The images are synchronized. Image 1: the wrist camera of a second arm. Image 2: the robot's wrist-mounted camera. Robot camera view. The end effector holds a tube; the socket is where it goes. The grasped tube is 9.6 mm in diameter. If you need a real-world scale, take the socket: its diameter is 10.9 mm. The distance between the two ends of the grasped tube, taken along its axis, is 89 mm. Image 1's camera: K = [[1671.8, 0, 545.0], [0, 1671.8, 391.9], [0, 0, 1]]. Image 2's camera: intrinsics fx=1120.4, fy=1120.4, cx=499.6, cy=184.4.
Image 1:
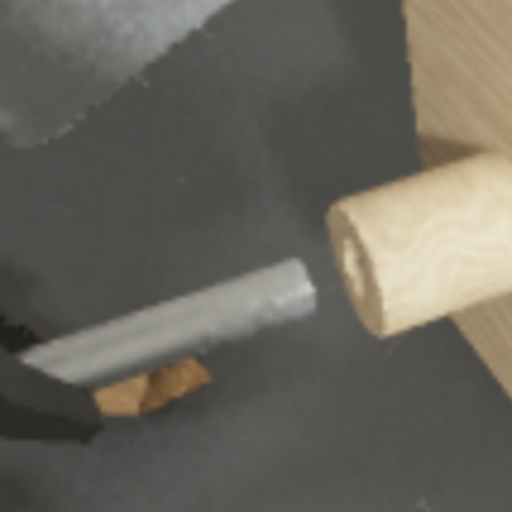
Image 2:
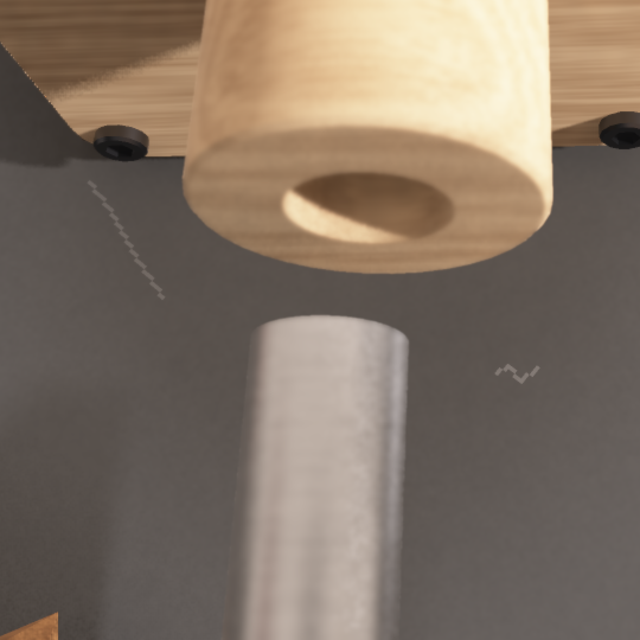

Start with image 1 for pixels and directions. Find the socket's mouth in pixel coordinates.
(356, 271)

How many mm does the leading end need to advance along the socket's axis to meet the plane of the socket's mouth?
8.2 mm

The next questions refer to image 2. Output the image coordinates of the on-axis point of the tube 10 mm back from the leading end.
(319, 508)

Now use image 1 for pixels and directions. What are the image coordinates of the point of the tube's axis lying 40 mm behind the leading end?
(64, 370)

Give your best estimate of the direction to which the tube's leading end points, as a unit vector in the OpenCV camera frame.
[0.88, -0.34, 0.32]

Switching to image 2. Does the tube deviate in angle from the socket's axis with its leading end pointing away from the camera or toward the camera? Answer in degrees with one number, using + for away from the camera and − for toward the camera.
0.0

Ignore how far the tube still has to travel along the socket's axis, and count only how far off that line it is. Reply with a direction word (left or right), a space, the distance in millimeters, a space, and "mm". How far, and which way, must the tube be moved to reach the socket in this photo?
right 2.0 mm

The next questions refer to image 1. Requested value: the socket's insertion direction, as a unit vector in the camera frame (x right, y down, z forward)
[0.88, -0.34, 0.32]

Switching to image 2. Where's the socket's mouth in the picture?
(369, 209)

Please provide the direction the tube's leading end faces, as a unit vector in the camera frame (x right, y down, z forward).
[0.00, -0.90, 0.43]

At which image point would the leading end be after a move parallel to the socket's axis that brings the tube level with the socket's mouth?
(338, 219)

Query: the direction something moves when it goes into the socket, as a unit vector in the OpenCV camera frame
[0.00, -0.90, 0.43]

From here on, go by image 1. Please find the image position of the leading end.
(305, 286)

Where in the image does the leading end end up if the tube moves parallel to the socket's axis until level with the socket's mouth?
(351, 270)

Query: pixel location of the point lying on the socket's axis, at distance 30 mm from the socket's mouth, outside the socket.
(179, 332)

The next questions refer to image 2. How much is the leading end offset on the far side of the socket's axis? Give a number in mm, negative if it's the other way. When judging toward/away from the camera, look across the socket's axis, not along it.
1.8

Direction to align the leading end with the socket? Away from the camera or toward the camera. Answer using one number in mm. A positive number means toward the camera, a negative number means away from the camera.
1.8

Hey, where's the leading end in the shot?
(330, 341)

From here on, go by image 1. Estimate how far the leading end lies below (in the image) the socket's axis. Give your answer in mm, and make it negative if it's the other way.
-0.4

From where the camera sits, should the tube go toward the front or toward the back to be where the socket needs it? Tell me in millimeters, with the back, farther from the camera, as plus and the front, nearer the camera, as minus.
-2.7 mm
